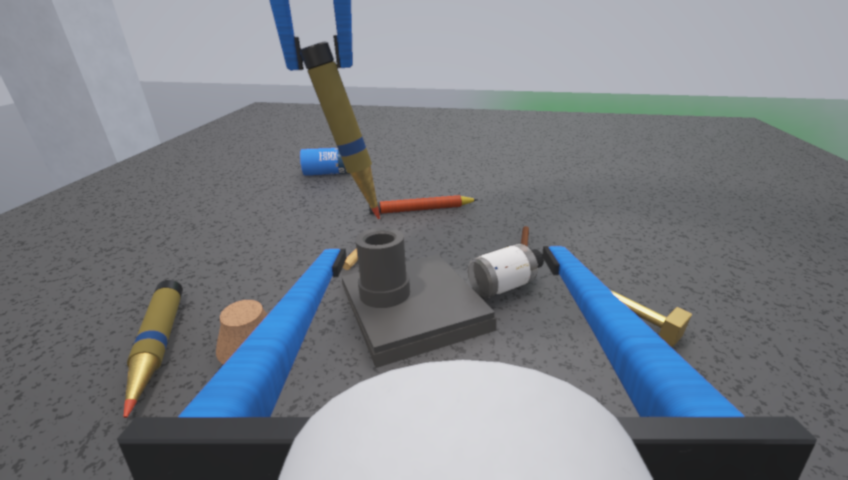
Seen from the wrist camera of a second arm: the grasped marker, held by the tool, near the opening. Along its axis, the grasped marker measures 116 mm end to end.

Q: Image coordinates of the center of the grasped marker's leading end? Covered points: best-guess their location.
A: (378, 218)

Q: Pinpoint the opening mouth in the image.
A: (379, 237)

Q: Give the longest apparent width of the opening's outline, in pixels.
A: 30

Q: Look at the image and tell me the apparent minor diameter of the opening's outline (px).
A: 12

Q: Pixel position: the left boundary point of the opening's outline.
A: (364, 239)

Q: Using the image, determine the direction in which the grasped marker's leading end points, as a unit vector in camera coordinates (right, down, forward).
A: [0.28, 0.85, 0.45]

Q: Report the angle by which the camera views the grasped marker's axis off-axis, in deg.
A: 68

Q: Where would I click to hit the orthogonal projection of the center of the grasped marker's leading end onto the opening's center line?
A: (378, 224)

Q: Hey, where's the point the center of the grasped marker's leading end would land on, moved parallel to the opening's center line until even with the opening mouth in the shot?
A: (380, 231)

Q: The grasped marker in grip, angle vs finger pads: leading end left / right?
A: Right

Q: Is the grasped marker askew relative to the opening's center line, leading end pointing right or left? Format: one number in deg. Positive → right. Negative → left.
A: 14

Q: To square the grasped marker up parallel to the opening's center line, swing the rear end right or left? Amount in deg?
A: 14 deg right

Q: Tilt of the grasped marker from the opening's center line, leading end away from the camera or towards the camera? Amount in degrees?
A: 0 deg

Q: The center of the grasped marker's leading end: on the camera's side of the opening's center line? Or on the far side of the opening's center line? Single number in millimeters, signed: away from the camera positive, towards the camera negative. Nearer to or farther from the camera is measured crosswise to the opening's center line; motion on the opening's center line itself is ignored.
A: 10.3

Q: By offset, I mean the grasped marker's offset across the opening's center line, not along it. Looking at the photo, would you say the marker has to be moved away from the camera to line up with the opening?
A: No
